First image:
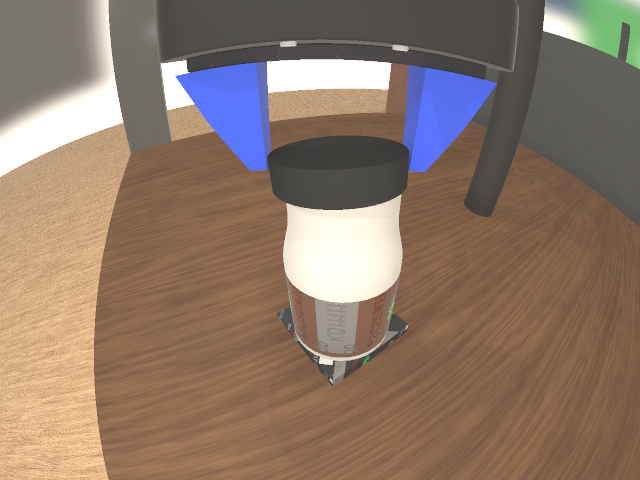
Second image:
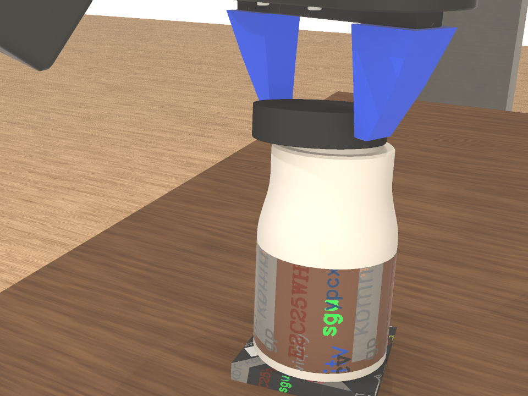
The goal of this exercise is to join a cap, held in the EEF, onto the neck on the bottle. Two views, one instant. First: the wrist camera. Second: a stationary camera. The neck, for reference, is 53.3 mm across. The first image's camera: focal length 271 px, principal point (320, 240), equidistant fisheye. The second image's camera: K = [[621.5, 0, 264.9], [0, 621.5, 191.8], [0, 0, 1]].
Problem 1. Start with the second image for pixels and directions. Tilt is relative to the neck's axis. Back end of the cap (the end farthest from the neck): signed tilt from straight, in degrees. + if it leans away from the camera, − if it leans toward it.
3°

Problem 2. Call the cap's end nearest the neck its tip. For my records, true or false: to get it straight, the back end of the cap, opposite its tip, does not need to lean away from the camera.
True

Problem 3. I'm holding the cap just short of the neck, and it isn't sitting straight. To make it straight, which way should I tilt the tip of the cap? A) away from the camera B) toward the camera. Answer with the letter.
A

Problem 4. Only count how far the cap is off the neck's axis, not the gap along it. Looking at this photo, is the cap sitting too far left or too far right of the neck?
It's sitting too far left.

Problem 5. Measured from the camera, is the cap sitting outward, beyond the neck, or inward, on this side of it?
Inward
